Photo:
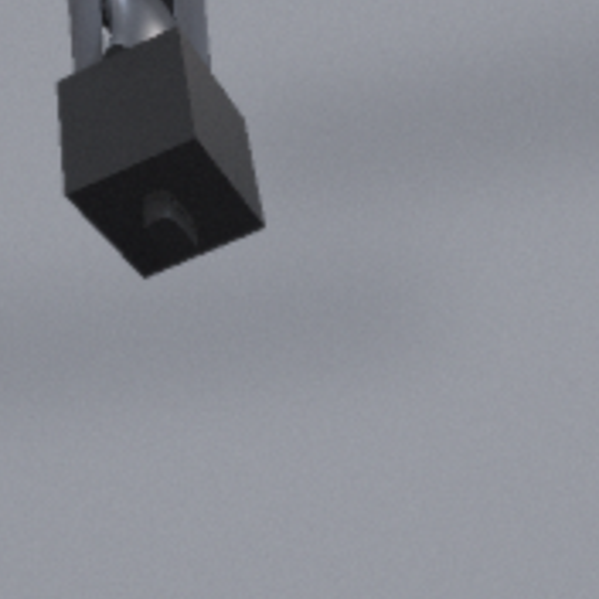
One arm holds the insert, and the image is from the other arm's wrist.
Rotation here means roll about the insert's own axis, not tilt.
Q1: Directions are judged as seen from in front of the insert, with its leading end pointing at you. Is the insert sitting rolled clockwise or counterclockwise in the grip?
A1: Counterclockwise

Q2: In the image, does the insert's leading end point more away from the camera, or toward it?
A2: Toward

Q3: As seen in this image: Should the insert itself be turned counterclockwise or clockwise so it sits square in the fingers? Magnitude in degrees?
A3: Clockwise, 28°
